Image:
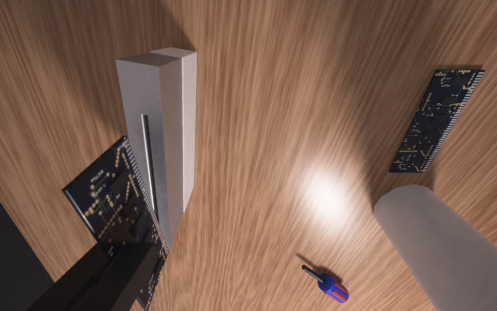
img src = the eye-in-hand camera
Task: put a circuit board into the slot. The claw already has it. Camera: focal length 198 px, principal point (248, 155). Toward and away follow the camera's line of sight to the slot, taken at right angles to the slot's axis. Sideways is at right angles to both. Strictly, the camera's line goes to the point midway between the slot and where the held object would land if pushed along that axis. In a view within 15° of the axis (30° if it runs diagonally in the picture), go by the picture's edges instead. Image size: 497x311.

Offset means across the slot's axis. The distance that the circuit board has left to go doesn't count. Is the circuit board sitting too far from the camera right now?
Yes
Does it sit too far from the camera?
Yes.
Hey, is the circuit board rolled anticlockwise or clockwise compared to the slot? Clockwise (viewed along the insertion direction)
Anticlockwise
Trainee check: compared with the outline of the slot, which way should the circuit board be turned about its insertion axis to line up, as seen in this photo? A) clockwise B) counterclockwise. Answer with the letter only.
A
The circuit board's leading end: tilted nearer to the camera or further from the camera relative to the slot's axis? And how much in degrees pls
2° nearer
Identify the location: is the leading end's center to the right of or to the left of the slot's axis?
Right
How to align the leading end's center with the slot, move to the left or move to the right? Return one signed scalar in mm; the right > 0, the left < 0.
-3.1
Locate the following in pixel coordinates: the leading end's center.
(151, 206)
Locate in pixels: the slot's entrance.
(153, 191)
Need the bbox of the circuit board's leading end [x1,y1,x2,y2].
[124, 139, 168, 249]
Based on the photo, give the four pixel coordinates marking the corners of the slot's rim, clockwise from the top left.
(142, 118), (147, 119), (160, 239), (157, 239)
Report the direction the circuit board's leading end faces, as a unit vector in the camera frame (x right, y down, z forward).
[0.01, -0.55, 0.83]
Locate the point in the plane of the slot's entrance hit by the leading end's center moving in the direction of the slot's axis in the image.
(154, 200)
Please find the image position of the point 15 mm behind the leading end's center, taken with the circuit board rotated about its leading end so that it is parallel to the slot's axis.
(139, 228)
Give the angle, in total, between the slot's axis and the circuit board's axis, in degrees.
2
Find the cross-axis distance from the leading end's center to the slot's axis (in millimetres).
7.6
